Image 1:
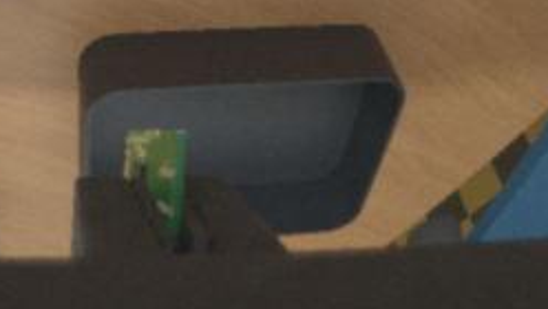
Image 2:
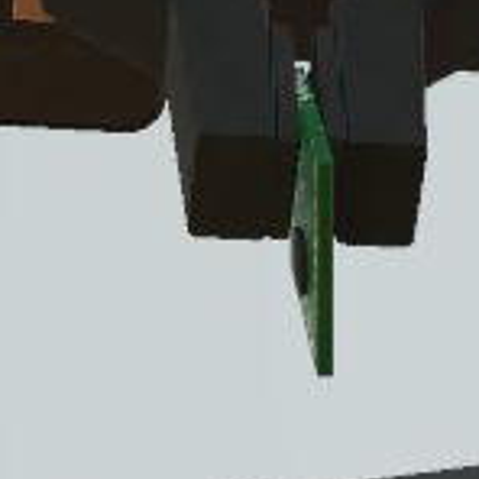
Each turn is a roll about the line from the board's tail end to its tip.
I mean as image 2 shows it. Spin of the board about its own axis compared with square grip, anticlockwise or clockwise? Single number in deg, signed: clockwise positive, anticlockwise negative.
-4
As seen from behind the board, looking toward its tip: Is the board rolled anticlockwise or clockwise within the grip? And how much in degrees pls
clockwise, 4°
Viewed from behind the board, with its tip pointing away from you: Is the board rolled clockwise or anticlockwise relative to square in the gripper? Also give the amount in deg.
clockwise, 4°
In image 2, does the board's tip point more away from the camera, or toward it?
toward
